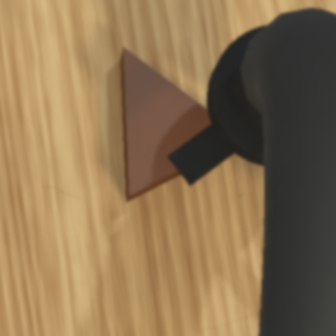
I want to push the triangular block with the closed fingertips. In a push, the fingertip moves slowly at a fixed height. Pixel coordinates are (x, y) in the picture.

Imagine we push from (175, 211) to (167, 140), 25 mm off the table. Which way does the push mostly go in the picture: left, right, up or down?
up

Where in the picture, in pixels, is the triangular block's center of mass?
(163, 131)

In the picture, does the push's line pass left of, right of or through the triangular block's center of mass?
Through it

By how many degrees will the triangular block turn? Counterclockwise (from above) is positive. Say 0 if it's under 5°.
0
